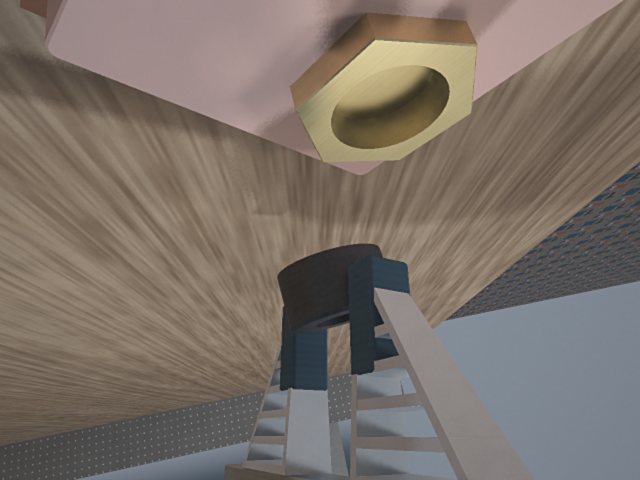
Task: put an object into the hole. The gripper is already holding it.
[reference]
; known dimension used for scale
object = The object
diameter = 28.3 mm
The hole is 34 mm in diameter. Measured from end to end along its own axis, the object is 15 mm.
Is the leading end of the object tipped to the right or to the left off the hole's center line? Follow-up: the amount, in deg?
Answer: 3° left
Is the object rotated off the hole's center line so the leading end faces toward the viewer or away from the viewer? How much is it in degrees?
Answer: 6° toward
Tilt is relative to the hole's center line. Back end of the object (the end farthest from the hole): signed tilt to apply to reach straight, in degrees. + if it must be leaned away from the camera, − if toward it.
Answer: -6°
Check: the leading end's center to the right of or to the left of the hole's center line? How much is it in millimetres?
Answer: 27 mm left
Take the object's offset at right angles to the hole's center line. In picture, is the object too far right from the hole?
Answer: No
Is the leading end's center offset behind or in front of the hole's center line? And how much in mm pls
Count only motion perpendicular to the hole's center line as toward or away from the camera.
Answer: 5 mm behind
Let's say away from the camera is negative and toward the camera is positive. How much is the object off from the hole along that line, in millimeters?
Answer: -5 mm
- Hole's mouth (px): [389, 112]
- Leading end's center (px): [328, 264]
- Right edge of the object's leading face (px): [379, 248]
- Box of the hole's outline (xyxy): [331, 65, 449, 148]
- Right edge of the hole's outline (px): [449, 93]
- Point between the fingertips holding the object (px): [336, 287]
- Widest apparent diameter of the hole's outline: 125 px
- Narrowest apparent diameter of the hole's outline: 74 px
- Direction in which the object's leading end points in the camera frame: [-0.27, -0.91, 0.30]
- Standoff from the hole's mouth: 38 mm
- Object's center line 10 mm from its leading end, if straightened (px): [336, 300]
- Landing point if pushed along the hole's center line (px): [303, 148]
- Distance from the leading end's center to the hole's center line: 27 mm
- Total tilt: 6°
